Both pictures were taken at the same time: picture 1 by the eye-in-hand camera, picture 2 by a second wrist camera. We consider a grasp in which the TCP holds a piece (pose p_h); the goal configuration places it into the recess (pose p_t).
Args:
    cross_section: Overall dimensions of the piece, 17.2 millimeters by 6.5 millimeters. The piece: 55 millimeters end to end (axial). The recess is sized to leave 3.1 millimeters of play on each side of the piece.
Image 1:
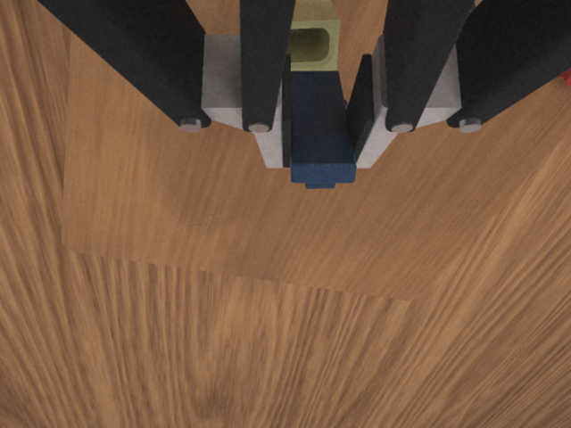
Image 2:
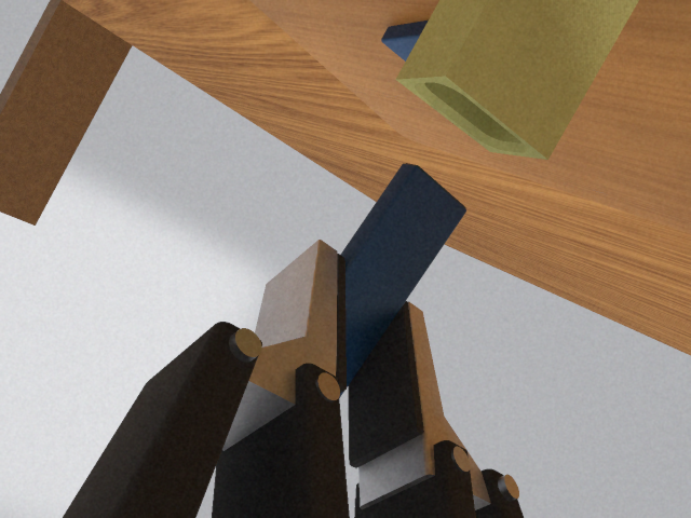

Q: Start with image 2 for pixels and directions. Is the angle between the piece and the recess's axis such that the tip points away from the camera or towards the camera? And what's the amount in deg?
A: away, 4°
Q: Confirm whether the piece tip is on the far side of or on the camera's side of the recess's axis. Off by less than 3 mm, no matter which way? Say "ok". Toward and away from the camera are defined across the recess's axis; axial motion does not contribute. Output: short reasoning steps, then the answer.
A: Image 2: tip at [436, 185], recess at [470, 119]
Image 1: tip at [314, 78], recess at [298, 47]
Let g be the gap along the axis, d the offset away from image 2's camera, and s the offset to the right in image 2
s ≈ 0.6 mm
In image 2 it looks 15.5 mm out along the axis: 0.96 g + 0.28 d = 15.5
In image 1 it looks 11.5 mm out along the axis: 0.41 g + 0.88 d - 0.23 s = 11.5
Solving: g = 14.2 mm, d = 6.6 mm
Final answer: far side
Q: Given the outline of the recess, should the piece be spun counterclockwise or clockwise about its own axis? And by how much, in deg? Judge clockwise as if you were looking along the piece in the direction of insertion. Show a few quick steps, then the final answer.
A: Across its tip, its midline runs from [411, 164] to [459, 205]
Matched to the recess, that would run from [411, 164] to [459, 205]
So it's rolled about 0°
Final answer: 0°
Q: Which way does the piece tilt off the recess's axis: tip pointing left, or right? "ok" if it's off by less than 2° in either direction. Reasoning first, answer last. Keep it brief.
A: Tip at [436, 185]
30 mm back along its center line: [358, 299]
If it were straight, that would be at [368, 305]
The difference has a component of 11.7 px left
At about 4.6 px/mm, that's 11.7 / 4.6 = 2.5 mm
Its rear end leans asin(2.5 / 30) = 5° that way, so its tip points right
Final answer: right
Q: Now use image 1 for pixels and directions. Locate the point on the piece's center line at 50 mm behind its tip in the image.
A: [322, 164]
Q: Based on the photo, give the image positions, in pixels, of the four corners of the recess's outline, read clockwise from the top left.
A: [266, 31], [331, 29], [328, 62], [267, 65]
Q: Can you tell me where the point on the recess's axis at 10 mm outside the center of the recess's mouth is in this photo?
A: [302, 59]
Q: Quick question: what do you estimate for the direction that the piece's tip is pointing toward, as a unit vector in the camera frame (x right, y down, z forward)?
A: [0.00, -0.68, 0.73]
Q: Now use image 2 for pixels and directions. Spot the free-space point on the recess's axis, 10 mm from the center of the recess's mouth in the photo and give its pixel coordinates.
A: [446, 161]
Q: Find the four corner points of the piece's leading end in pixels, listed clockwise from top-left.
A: [405, 162], [418, 165], [466, 207], [453, 204]
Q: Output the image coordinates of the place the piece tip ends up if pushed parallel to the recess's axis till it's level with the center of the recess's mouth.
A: [468, 128]
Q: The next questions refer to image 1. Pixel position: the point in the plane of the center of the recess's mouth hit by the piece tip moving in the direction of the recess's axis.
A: [308, 61]
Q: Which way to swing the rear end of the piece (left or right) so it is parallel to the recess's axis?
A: right
